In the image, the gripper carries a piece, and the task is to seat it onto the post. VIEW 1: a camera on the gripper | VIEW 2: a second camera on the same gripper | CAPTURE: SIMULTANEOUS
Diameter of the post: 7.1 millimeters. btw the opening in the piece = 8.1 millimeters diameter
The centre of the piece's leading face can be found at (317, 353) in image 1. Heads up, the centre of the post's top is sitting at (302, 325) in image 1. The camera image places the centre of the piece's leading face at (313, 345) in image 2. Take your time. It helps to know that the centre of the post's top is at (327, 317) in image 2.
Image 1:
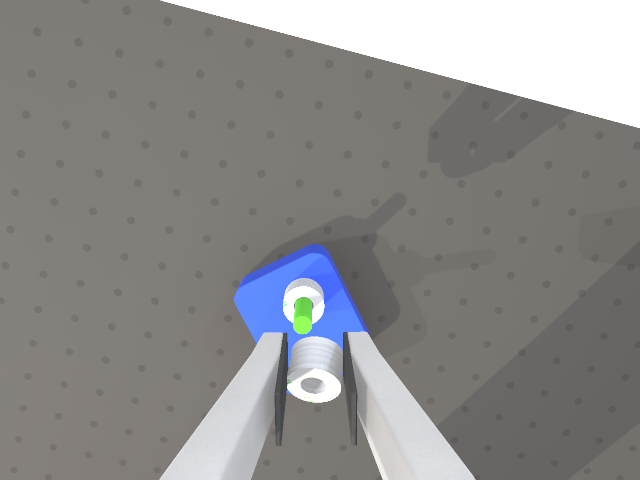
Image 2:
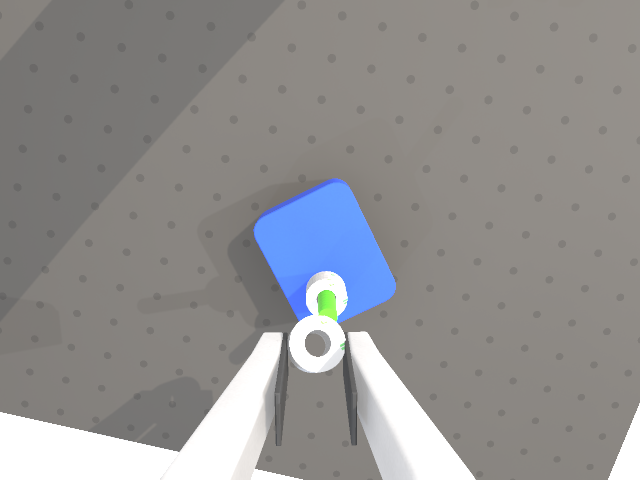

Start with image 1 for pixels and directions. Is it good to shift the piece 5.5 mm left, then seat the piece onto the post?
No. Swing the piece's tail end 6 degrees right and 27 degrees to the near side, pivoting on its leading end. Then make that move, and push it straight on.
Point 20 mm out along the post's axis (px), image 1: (301, 346)
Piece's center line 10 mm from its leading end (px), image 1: (314, 378)
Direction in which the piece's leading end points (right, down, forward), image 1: [0.12, -0.62, 0.77]
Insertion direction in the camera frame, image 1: [0.00, -0.21, 0.98]
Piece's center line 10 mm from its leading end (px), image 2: (316, 343)
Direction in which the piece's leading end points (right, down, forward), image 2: [-0.12, 0.25, 0.96]
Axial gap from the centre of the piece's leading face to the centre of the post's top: 26.1 mm
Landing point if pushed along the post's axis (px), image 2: (313, 318)
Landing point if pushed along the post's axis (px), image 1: (317, 324)
